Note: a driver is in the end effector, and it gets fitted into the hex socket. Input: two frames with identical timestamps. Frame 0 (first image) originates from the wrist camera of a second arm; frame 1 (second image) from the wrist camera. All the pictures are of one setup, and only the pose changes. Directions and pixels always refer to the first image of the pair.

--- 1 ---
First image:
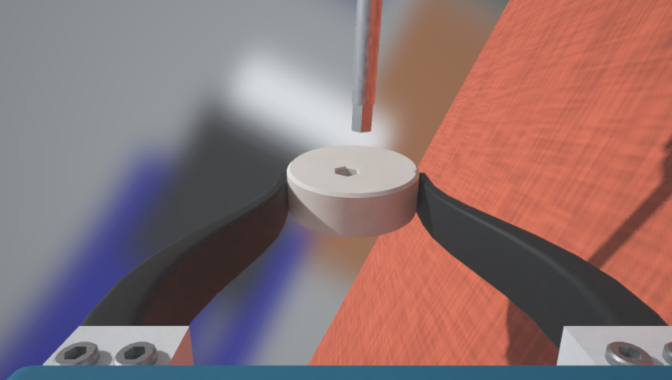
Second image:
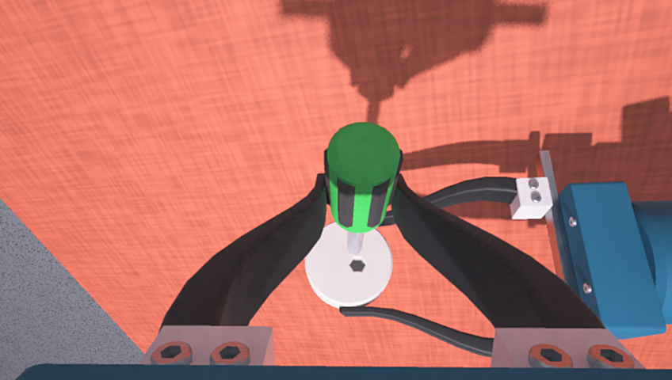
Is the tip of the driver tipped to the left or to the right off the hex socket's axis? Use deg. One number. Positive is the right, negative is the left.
-2

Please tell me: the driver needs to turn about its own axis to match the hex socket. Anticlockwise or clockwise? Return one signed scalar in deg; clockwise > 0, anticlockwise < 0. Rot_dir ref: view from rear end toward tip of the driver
-7

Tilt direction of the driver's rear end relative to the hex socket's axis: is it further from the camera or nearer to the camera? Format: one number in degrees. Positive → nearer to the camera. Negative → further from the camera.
0
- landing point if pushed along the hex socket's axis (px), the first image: (360, 168)
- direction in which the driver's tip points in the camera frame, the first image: [-0.04, 0.91, 0.42]
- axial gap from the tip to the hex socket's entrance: 0.0147 m

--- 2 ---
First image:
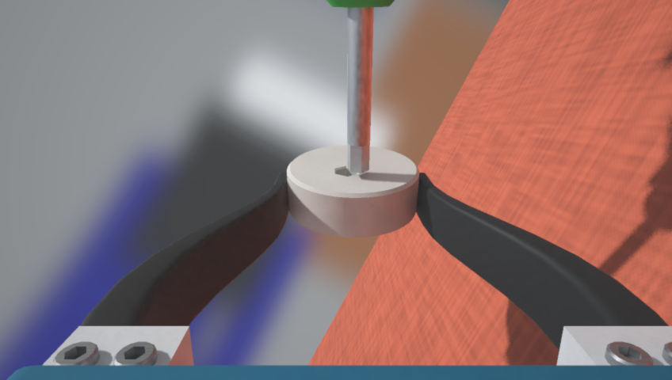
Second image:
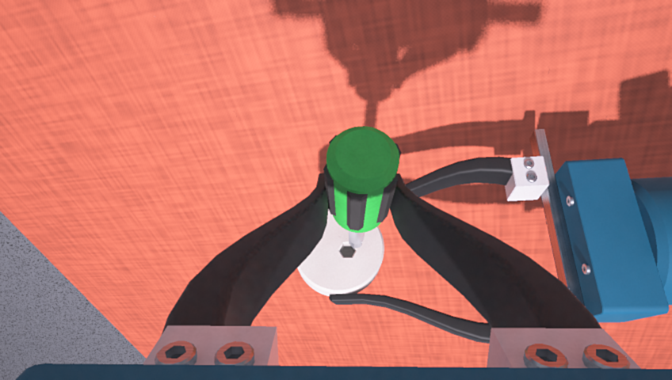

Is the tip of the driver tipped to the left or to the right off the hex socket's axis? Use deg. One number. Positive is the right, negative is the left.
+1

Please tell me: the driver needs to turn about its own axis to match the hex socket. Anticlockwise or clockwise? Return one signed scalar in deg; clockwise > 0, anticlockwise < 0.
+12

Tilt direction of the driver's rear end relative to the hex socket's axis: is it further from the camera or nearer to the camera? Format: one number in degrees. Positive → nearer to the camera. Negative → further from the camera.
0
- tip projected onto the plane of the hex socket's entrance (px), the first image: (358, 175)
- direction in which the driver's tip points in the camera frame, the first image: [0.01, 0.91, 0.41]
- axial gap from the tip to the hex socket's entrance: 0.0023 m
